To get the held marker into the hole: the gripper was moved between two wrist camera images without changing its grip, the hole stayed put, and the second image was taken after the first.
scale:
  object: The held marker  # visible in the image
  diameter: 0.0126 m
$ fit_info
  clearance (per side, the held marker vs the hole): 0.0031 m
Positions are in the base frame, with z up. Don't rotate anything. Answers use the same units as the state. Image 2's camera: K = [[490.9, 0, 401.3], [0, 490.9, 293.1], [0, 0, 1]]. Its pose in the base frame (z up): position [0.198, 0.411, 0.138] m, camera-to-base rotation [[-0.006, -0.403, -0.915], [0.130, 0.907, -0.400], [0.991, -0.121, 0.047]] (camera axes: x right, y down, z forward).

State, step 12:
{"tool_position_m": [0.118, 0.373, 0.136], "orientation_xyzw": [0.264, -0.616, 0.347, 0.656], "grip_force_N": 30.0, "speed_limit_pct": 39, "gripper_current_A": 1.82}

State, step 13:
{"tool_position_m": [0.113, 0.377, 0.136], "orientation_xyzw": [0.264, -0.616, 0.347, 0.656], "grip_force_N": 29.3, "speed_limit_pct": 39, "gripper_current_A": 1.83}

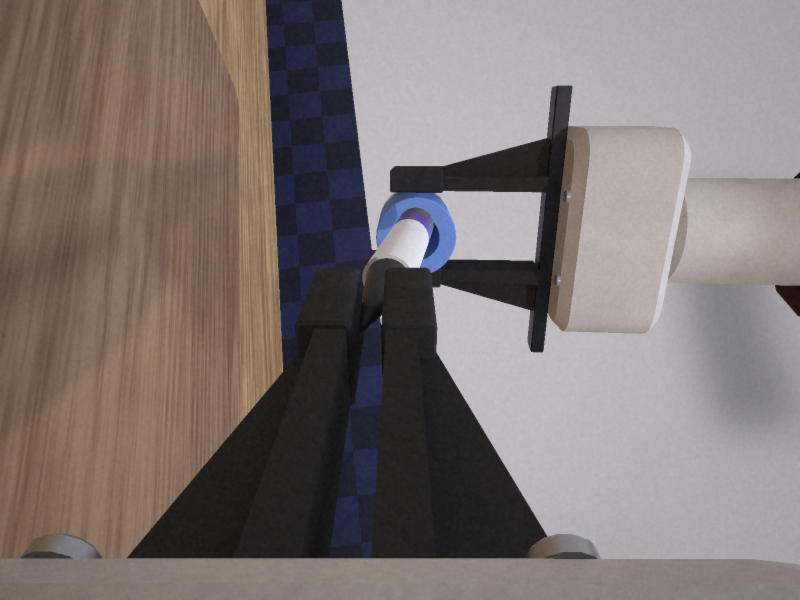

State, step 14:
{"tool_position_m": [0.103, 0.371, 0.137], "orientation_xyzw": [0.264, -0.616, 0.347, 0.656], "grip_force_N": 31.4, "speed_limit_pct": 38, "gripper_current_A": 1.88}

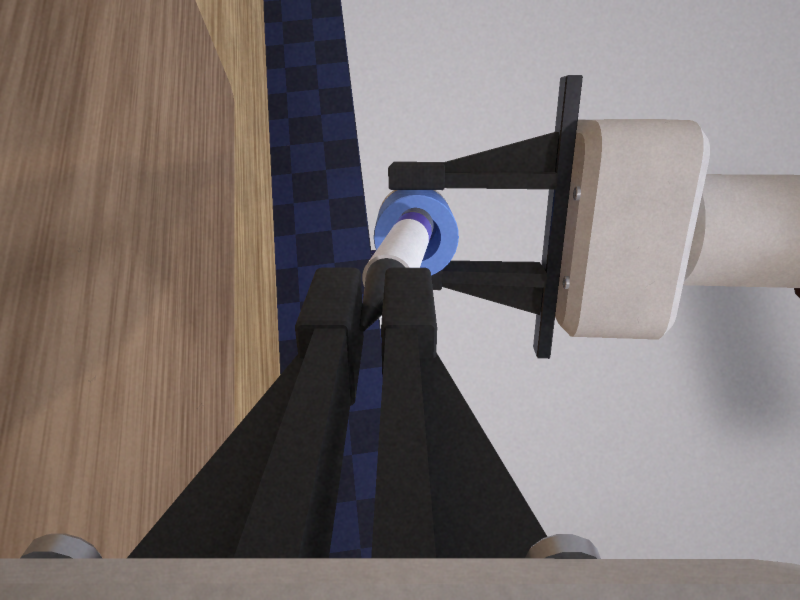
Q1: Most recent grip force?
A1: 31.4 N
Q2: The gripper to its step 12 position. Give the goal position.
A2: [0.118, 0.373, 0.136]
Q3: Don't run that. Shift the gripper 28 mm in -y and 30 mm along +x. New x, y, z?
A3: [0.133, 0.343, 0.137]
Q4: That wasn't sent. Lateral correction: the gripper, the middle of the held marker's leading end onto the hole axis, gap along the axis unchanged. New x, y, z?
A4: [0.098, 0.376, 0.137]
